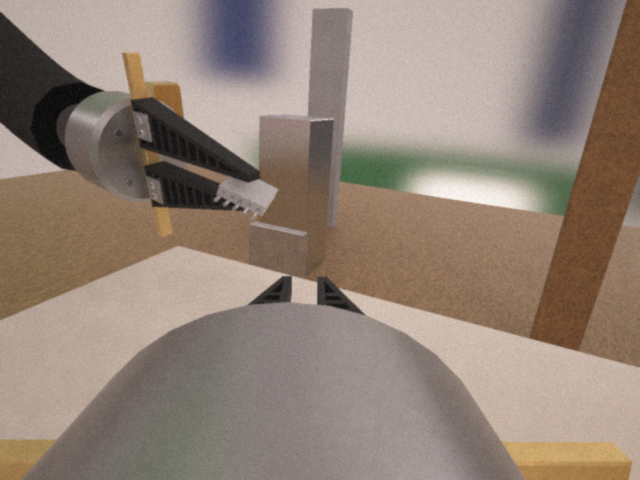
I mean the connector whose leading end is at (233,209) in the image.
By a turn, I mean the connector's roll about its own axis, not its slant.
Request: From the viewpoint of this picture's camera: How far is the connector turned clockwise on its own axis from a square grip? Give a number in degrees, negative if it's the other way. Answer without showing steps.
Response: 23.9
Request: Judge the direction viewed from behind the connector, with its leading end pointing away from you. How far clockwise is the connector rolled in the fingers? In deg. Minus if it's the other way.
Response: -23.9
